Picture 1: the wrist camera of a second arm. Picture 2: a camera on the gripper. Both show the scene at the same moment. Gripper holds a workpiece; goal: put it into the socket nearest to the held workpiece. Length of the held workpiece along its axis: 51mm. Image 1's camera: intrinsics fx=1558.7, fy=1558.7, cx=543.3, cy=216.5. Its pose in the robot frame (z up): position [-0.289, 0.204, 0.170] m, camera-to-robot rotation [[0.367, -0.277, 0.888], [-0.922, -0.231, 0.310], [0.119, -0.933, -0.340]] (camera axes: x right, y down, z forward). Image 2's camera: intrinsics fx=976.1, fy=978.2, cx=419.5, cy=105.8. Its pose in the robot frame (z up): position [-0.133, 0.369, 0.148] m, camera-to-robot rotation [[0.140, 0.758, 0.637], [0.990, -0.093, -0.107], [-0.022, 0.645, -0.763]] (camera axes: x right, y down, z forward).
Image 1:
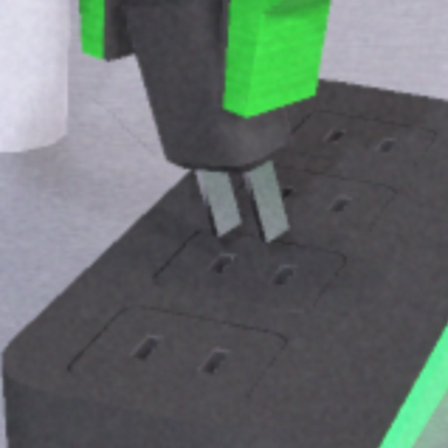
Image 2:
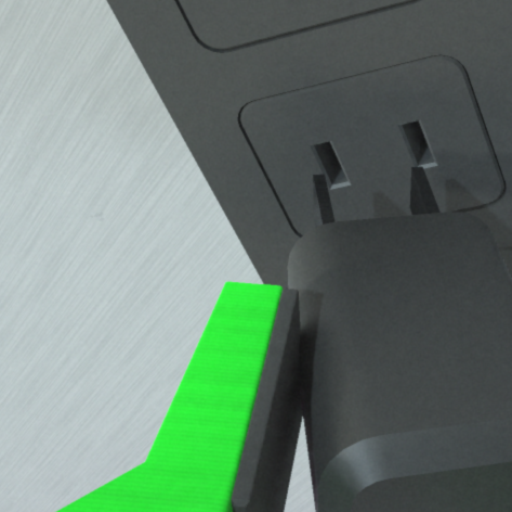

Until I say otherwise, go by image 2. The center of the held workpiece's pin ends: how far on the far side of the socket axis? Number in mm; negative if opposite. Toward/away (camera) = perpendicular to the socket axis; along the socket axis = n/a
-0.2
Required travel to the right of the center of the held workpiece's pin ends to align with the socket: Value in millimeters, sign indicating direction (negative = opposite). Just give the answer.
0.1
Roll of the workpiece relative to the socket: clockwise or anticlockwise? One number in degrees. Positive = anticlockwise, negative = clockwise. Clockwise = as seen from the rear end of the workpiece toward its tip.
-20.6
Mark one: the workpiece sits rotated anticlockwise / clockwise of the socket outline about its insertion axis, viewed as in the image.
clockwise
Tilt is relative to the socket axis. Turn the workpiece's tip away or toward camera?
toward
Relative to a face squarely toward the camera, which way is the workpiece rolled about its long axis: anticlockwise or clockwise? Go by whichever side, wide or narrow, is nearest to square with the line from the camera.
clockwise
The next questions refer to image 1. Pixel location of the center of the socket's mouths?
(251, 268)
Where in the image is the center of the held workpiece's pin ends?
(251, 234)
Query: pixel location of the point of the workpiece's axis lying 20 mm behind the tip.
(225, 137)
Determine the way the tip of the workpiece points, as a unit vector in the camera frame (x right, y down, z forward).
[0.17, 0.91, 0.39]
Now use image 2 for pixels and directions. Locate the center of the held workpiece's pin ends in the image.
(367, 189)
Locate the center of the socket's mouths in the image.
(374, 155)
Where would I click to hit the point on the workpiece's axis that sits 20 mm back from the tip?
(395, 287)
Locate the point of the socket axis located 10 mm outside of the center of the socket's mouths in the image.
(366, 202)
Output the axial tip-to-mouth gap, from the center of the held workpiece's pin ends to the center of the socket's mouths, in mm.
7.7
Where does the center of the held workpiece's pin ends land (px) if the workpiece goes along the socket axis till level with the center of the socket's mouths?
(373, 154)
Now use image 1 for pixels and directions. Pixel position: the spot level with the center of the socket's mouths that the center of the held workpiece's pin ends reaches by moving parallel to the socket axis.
(251, 269)
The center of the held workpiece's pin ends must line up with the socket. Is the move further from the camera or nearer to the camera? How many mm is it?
0.2 mm further
